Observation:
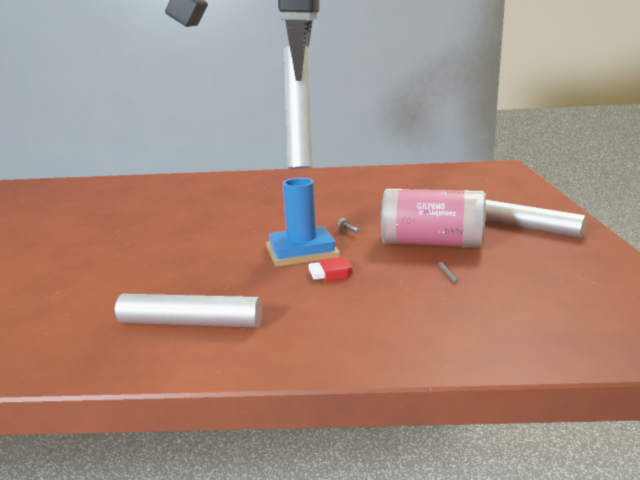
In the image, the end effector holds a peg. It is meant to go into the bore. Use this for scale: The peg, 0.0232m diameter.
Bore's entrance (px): [298, 181]
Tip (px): [300, 167]
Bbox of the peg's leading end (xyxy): [287, 165, 312, 168]
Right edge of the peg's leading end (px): [312, 167]
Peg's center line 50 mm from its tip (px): [298, 113]
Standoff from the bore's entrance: 16.5 mm
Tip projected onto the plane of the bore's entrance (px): [301, 184]
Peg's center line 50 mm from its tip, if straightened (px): [296, 113]
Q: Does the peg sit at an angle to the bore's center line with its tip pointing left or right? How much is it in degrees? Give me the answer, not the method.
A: Left, 2°
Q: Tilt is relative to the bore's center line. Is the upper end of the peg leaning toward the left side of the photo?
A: No
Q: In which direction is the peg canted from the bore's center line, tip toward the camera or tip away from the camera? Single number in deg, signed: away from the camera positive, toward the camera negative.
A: -21
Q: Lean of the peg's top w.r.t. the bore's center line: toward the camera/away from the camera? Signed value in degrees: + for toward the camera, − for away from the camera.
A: -21
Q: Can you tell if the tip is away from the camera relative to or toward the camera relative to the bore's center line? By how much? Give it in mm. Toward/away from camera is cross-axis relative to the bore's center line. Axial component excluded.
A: Hard to tell from this view: somewhere between 14.0 mm toward and 1.0 mm away. A closer look or another angle would help.
